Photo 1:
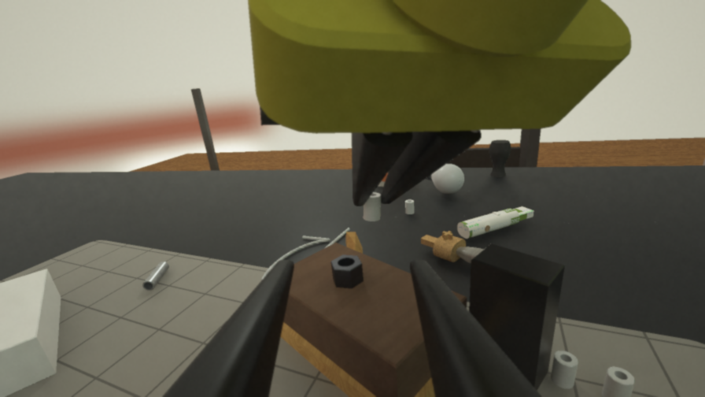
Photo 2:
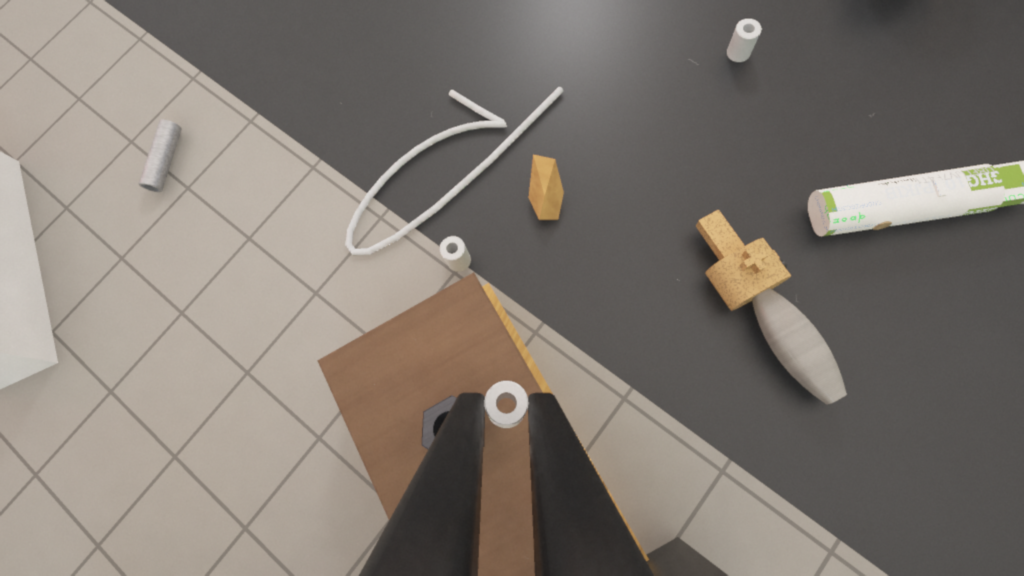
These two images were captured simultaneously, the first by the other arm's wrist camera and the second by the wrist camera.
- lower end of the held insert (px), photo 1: (371, 218)
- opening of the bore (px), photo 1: (346, 262)
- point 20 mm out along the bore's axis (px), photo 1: (342, 230)
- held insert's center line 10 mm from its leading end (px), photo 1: (372, 201)
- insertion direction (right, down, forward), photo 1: [0.09, 0.93, 0.35]
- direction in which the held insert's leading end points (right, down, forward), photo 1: [-0.01, 0.95, 0.33]
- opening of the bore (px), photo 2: (450, 428)
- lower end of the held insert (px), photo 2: (506, 407)
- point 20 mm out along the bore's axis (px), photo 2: (434, 425)
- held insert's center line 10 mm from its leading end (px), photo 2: (506, 404)
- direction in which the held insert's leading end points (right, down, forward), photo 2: [0.00, 0.27, 0.96]
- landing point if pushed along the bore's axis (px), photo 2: (514, 413)
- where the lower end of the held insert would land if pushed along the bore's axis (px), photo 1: (374, 252)
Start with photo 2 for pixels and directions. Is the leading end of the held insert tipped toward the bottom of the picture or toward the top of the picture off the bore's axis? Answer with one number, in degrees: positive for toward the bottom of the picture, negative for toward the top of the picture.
0
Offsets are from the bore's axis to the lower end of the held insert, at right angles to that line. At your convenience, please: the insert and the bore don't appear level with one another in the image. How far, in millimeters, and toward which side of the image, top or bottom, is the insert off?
Toward the top, 4 mm
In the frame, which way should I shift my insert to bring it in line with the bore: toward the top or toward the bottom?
bottom
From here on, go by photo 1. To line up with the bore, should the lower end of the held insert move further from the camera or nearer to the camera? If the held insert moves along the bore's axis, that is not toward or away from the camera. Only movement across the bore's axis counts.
nearer
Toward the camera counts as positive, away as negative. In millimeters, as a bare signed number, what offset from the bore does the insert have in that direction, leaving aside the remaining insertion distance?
-8
